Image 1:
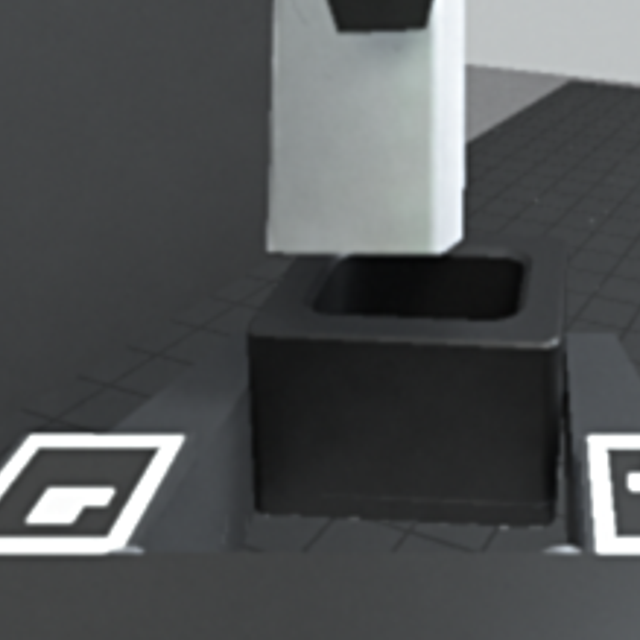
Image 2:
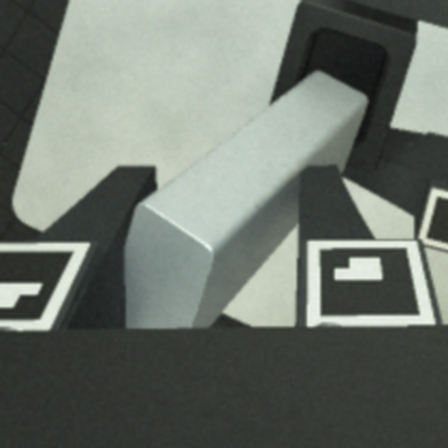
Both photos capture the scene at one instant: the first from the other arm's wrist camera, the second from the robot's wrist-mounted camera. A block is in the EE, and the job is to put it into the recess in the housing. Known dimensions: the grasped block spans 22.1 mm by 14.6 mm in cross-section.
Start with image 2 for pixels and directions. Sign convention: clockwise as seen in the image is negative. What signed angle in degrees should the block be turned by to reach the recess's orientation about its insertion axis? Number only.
3

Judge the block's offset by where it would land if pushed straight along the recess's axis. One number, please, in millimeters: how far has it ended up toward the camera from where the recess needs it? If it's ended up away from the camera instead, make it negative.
-7.0 mm

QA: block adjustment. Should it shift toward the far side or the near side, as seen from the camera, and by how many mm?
Near side, 7.0 mm

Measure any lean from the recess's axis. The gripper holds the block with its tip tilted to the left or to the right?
The tip is tilted to the right.

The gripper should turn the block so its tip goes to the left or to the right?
So the tip goes to the left.

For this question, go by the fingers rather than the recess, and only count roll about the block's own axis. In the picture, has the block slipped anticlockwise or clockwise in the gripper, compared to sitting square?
clockwise

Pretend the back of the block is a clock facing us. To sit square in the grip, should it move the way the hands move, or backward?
It should move backward, 18°.

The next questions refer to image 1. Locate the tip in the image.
(368, 244)

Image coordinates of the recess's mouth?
(423, 278)

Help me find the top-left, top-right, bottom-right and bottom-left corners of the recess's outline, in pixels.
(344, 243), (526, 251), (515, 318), (303, 309)

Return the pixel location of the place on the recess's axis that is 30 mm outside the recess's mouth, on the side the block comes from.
(421, 52)

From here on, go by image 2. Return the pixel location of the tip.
(327, 123)

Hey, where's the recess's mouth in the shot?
(337, 88)

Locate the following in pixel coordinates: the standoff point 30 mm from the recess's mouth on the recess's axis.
(317, 153)

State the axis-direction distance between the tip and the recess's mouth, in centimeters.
0.45 cm

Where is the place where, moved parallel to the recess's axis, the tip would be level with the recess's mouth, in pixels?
(330, 114)

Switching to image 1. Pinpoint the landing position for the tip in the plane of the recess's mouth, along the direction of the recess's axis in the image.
(369, 276)

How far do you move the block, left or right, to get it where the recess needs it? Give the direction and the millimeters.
6.8 mm right
